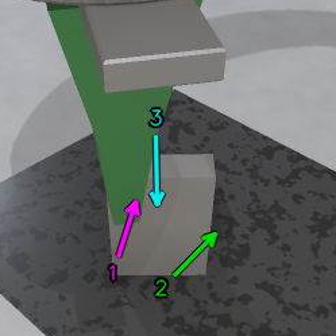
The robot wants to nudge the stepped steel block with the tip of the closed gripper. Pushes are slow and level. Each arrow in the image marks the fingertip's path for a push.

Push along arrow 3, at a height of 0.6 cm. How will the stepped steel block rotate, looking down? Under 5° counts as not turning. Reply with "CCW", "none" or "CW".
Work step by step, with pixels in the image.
The push goes from (155, 136) to (157, 204).
In the image, it goes mostly down.
The center of mass is at (159, 213). Projected to the push's height, it's at (158, 234).
The push's line passes through the center of mass.
Pushing down, through the center of mass, slides it with almost no turn.
Answer: none
